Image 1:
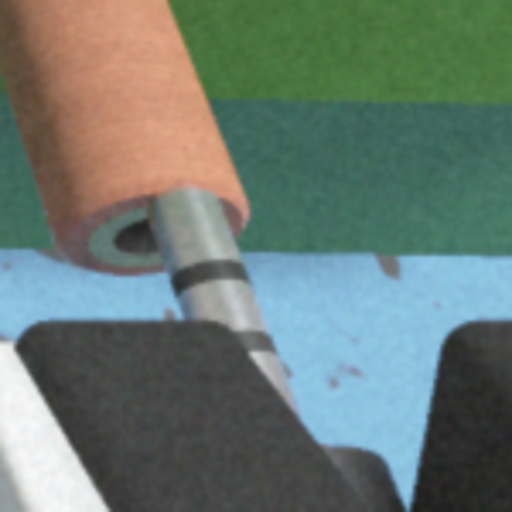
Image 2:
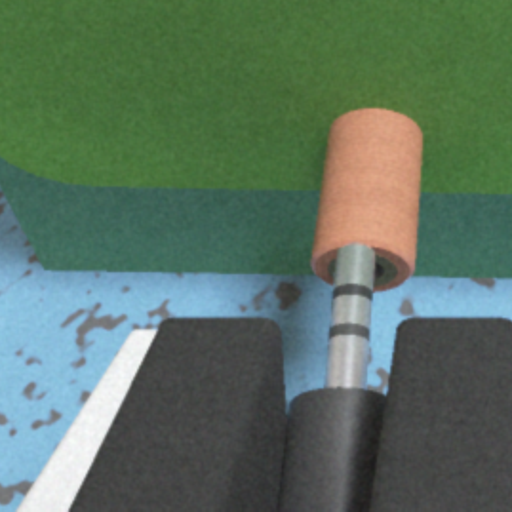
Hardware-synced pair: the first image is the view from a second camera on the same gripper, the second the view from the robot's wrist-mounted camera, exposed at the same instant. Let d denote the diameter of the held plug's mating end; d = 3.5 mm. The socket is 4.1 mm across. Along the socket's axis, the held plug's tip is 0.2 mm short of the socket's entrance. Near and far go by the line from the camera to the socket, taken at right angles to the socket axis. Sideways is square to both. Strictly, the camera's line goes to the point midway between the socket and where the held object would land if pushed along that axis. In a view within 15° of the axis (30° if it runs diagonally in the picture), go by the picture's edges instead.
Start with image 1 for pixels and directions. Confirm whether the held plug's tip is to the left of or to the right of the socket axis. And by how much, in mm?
Right, 1.8 mm
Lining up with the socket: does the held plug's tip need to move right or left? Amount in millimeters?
Left, 1.8 mm
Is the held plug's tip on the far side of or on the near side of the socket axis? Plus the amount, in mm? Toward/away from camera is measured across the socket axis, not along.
Near side, 3.9 mm
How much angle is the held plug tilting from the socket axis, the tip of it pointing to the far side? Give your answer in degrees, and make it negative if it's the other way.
-3
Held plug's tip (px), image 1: [178, 196]
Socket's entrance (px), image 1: [153, 235]
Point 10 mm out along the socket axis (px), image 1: [220, 425]
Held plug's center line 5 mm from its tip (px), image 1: [213, 291]
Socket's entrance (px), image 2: [362, 270]
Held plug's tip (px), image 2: [356, 248]
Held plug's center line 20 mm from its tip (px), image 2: [337, 487]
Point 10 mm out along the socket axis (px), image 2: [352, 376]
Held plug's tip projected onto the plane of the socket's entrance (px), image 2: [356, 246]
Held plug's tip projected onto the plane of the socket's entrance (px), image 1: [176, 192]
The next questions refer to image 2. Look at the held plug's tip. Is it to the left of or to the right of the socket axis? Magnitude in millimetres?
Left, 0.8 mm
